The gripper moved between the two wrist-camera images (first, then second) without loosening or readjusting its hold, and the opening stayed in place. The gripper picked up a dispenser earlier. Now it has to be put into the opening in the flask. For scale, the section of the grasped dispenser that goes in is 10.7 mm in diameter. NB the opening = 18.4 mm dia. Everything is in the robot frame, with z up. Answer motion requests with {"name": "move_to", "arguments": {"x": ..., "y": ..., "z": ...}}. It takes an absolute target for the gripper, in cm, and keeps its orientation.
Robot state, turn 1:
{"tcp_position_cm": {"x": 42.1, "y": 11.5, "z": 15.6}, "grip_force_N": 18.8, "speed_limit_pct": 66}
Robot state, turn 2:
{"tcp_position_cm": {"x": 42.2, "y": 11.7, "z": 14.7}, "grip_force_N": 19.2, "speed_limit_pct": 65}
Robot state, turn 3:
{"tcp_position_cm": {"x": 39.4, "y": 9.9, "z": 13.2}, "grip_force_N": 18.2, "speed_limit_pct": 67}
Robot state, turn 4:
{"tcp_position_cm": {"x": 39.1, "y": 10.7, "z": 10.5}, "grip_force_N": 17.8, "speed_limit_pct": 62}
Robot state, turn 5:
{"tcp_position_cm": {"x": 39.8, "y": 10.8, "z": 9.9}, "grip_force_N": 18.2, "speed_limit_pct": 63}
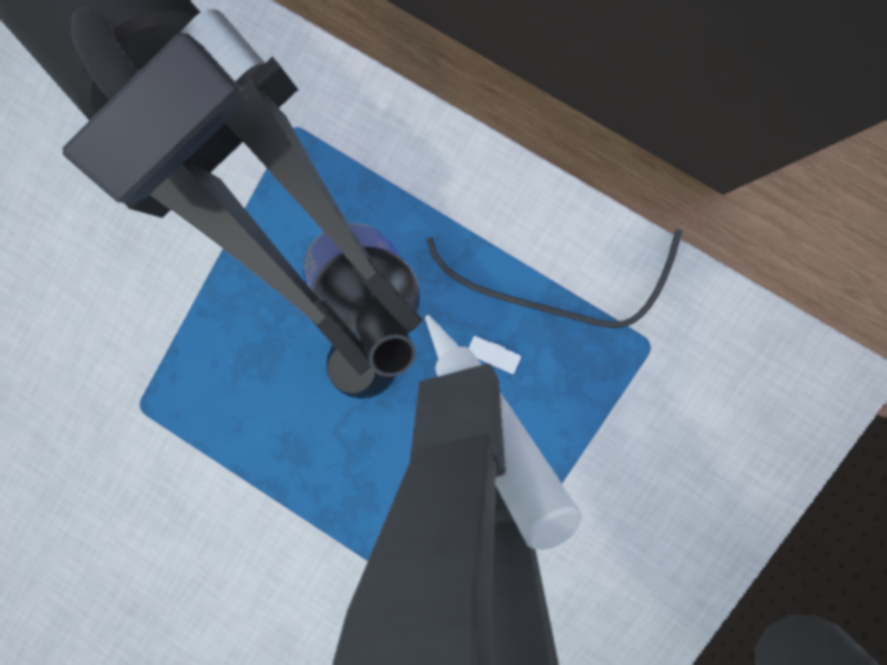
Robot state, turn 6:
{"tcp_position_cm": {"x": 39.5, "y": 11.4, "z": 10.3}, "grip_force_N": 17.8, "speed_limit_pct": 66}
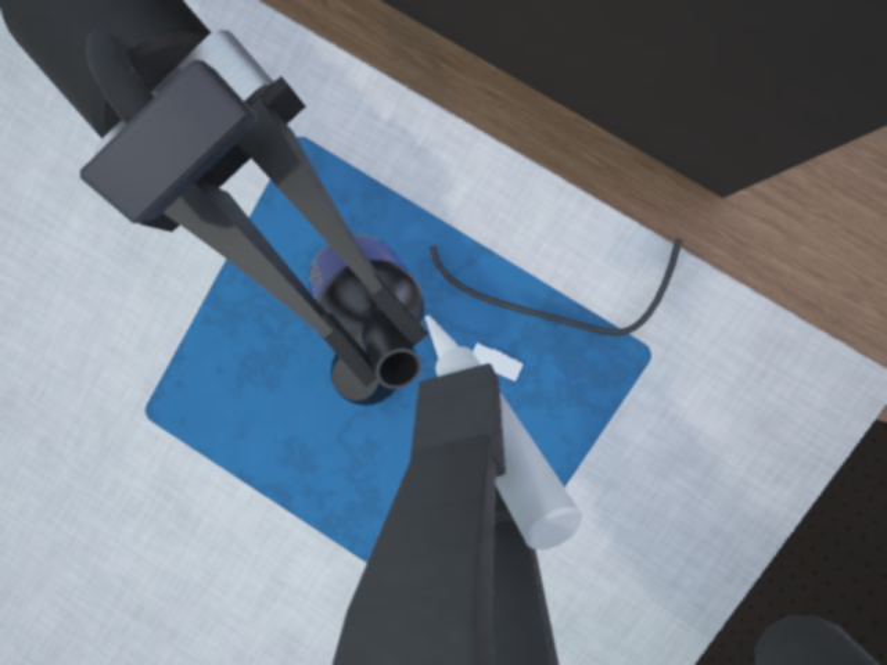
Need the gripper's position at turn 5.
{"x": 39.8, "y": 10.8, "z": 9.9}
